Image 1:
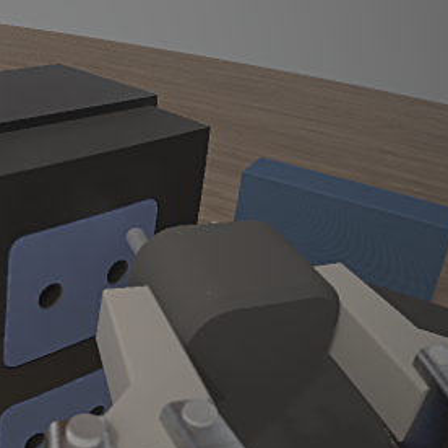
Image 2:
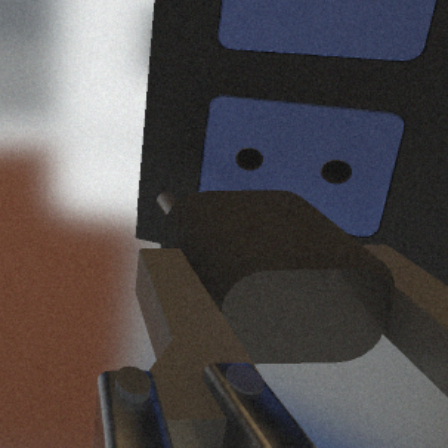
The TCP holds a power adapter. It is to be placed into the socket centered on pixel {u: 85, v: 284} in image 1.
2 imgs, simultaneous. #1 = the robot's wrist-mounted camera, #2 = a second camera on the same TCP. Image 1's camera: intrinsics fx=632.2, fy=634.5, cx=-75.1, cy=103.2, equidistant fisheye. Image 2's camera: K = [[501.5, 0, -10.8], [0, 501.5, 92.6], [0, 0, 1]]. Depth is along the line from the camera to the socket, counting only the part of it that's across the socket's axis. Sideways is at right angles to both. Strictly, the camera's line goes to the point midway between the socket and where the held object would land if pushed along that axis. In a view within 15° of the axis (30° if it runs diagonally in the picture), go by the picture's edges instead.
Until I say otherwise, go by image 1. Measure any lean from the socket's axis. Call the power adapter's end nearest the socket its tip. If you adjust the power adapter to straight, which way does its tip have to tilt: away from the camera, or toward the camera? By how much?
Toward the camera, 20 degrees
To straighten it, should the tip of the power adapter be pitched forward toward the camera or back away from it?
The tip should be pitched forward toward the camera.
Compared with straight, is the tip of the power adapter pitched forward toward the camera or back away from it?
The tip is pitched back away from the camera.
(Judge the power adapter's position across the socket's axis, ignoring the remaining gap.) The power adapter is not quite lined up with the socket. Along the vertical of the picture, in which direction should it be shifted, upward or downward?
Downward
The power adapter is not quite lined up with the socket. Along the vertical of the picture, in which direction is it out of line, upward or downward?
Upward
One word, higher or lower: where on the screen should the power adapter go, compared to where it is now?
lower
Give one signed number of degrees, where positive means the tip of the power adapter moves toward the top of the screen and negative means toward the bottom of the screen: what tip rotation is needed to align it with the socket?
-16
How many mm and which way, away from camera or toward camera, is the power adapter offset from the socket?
9.5 mm away from the camera.
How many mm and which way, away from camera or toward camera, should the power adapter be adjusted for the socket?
9.5 mm toward the camera.
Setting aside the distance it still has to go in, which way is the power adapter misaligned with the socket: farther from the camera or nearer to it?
Farther
